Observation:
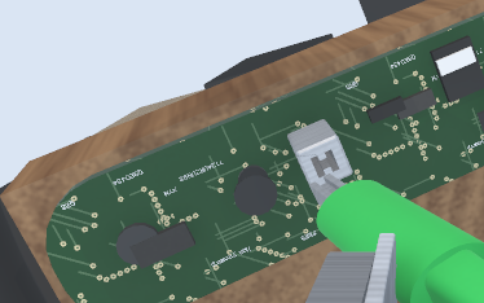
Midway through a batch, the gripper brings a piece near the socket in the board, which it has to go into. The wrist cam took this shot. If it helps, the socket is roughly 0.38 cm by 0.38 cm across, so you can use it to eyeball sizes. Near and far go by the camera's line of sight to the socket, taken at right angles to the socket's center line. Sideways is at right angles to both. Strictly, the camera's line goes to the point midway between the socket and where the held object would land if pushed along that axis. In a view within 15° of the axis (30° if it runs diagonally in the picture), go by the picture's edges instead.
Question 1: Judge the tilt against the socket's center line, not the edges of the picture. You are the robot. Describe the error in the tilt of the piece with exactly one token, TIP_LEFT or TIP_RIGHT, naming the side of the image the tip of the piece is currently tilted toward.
TIP_LEFT
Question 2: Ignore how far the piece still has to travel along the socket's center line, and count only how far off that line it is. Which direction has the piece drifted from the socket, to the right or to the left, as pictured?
It has drifted to the left.
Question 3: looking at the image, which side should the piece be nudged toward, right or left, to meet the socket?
right
